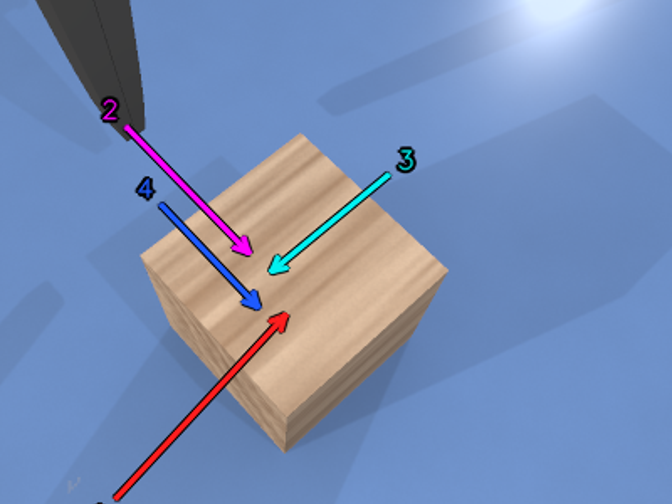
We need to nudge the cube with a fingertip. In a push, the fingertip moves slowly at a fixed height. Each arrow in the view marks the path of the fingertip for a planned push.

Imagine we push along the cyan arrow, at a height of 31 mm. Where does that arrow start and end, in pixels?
From (388, 175) to (271, 271)

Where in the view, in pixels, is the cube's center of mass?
(292, 301)

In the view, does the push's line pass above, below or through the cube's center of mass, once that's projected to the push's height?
Above it

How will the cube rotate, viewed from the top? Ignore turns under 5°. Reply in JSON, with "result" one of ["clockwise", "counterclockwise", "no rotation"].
{"result": "counterclockwise"}
